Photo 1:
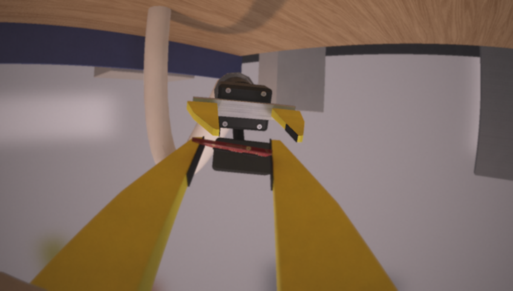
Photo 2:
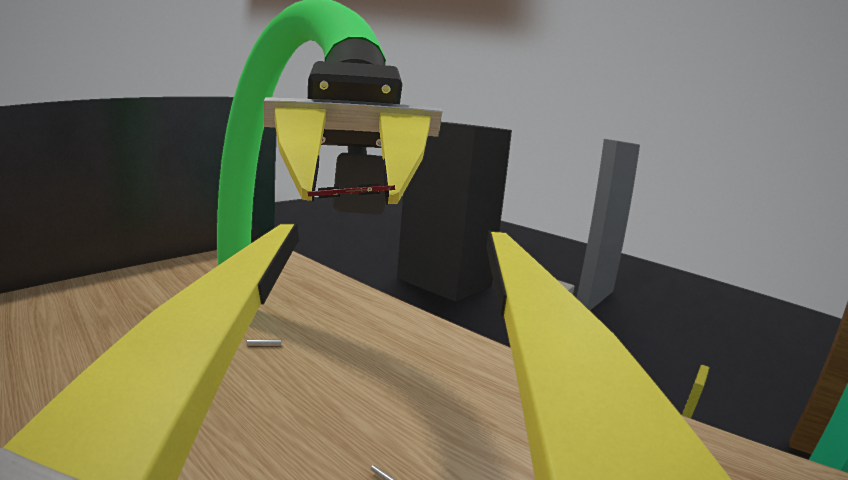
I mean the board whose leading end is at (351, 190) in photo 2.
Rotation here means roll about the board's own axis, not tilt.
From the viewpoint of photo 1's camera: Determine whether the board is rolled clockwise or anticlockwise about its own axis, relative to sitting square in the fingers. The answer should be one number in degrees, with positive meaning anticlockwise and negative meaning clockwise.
-7
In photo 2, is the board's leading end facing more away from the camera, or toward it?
toward
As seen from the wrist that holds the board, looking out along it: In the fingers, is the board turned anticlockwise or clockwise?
clockwise
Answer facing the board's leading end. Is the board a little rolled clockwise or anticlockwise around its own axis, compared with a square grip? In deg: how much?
anticlockwise, 7 deg
